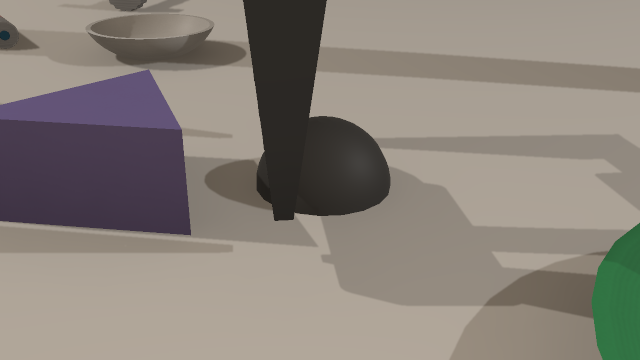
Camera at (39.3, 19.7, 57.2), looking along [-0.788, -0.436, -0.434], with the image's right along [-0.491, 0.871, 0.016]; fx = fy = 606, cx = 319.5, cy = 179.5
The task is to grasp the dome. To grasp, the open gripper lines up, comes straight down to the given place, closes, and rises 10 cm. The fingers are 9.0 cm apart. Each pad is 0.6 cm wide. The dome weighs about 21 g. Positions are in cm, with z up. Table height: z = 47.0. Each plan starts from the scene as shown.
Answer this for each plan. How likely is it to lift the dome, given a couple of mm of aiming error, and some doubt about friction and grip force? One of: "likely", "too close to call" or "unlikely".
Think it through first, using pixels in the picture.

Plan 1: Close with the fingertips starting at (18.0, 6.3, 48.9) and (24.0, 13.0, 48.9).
Open fingertips: (287, 99) and (369, 187)
Their height above the table: 1.9 cm
Way in: clear.
The fingers overlap it by 0.6 cm from their tips.
They meet a corner or a slope.
That's too steep for friction to hold.
Answer: unlikely

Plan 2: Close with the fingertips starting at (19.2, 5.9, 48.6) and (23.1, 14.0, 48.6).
Open fingertips: (265, 112) and (410, 193)
Their height above the table: 1.6 cm
Way in: clear.
The fingers overlap it by 1.0 cm from their tips.
They meet a corner or a slope.
That's too steep for friction to hold.
Answer: unlikely
